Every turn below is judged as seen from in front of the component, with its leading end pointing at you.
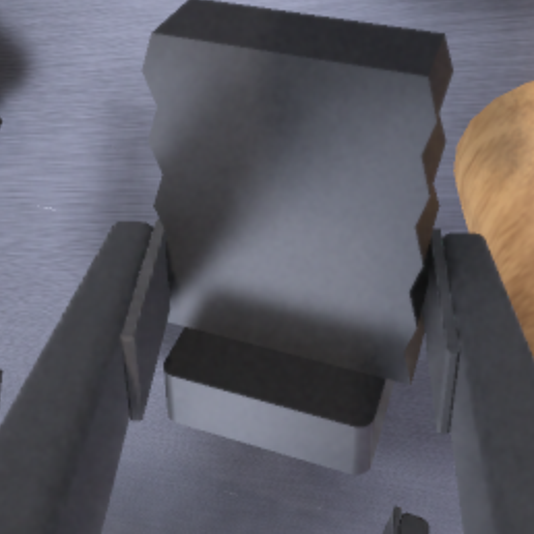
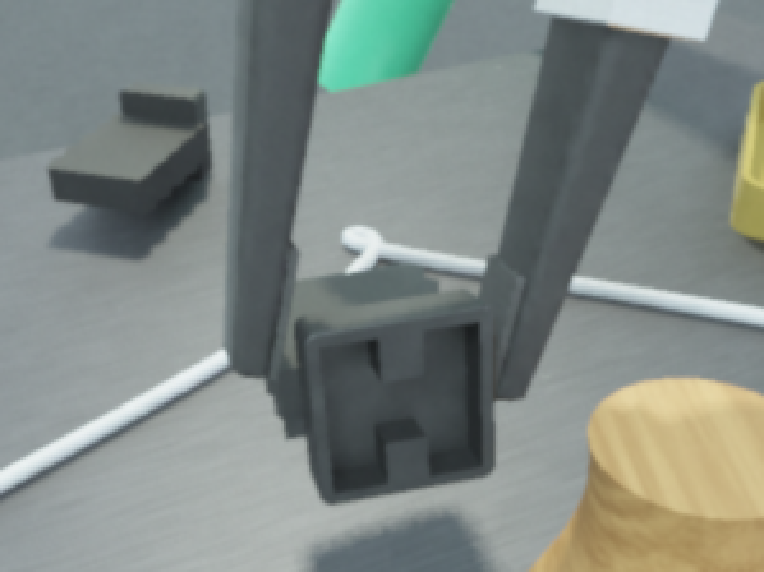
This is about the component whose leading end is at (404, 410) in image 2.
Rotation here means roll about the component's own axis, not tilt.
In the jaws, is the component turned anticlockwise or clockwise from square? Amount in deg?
16° anticlockwise
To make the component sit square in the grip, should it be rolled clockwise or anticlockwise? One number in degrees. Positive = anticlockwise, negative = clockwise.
-16
